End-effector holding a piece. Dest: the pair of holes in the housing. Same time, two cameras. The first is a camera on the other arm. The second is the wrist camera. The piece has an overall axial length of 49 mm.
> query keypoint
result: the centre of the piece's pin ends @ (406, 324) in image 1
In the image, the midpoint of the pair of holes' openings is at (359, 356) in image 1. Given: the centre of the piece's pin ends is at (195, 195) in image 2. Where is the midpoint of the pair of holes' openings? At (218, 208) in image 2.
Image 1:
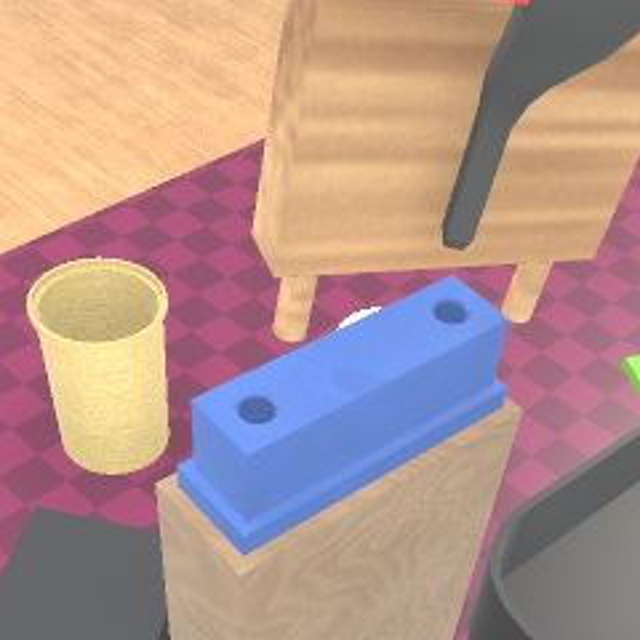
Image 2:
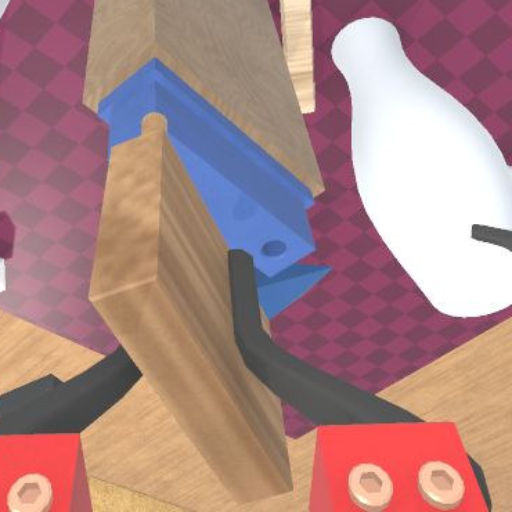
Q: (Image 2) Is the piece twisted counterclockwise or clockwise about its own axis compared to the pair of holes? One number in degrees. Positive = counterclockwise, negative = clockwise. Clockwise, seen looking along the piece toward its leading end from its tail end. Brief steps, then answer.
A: Across its leading end, its midline runs from (184, 198) to (205, 191)
Matched to the pair of holes, that would run from (186, 201) to (203, 188)
So it's rolled about 19° clockwise
=> -19

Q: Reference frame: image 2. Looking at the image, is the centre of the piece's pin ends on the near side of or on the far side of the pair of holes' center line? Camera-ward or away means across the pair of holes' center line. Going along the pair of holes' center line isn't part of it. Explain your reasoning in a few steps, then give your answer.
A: Image 2: leading end at (195, 195), pair of holes at (218, 208)
Image 1: leading end at (406, 324), pair of holes at (359, 356)
Let g be the gap along the axis, d the offset away from image 2's camera, and s the offset to the right in image 2
s ≈ -4.7 mm
In image 2 it looks -3.2 mm out along the axis: 0.72 g + 0.7 d + 0.02 s = -3.2
In image 1 it looks 6.7 mm across the axis (right is positive): -0.99 d + 0.13 s = 6.7
Solving: g = 2.9 mm, d = -7.4 mm
=> near side

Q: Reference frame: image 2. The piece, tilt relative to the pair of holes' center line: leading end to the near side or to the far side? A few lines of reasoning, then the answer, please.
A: If it were straight, the piece would be seen about 45° from end-on
It's seen about 38° from end-on
Its tail end leans 45 - 38 = 7° to the near side, so its leading end points to the far side
=> far side

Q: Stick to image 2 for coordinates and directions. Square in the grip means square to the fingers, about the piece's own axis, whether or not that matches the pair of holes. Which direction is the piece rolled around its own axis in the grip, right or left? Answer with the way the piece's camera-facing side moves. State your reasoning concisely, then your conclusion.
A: Across its leading end, its midline runs from (184, 198) to (205, 191)
Square in the fingers, that would run from (183, 195) to (206, 194)
So it's rolled about 22° left
=> left

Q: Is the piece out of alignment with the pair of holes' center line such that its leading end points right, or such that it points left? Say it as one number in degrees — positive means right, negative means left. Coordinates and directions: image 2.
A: 2

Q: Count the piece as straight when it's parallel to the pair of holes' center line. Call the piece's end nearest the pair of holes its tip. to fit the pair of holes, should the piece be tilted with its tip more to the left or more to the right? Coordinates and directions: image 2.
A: left

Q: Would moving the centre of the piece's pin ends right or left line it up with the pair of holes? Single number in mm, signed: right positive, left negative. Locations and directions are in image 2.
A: 4.7

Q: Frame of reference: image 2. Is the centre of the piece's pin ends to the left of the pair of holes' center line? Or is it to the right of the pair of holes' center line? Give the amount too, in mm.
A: 4.7 mm left
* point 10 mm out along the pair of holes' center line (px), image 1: (366, 304)
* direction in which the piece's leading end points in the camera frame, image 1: [-0.20, 0.63, 0.75]
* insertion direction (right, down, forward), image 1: [-0.08, 0.62, 0.78]
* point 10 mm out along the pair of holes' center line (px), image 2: (223, 243)
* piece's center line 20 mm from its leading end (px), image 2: (197, 263)
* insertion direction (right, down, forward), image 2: [-0.06, -0.59, 0.81]
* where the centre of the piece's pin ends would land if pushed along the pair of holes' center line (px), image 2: (194, 185)
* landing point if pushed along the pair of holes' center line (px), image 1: (404, 338)

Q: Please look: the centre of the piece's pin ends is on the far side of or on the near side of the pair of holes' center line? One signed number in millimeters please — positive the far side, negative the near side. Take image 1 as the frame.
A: 5.8

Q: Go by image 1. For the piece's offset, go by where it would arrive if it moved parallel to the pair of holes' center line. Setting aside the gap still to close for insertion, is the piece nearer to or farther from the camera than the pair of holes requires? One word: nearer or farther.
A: farther
